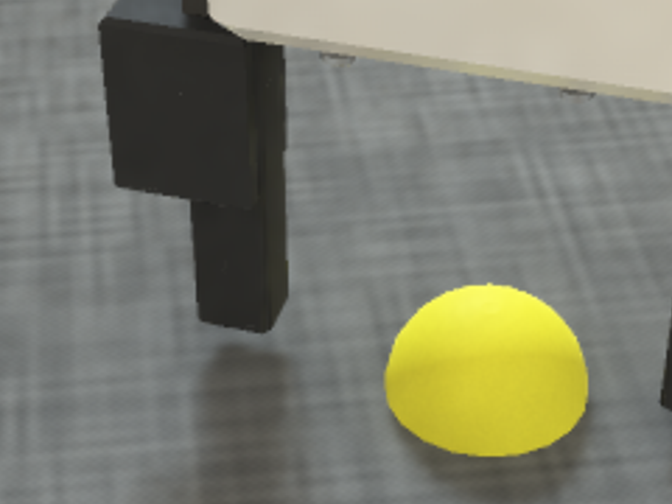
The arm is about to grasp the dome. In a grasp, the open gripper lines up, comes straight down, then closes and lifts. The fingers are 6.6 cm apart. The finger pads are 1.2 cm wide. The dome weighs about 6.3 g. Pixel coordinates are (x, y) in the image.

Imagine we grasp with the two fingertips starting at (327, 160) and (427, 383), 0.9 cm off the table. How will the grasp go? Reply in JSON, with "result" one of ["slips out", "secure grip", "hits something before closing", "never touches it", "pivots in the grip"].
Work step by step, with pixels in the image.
Way in: a finger hits the dome at (458, 363).
Answer: {"result": "hits something before closing"}
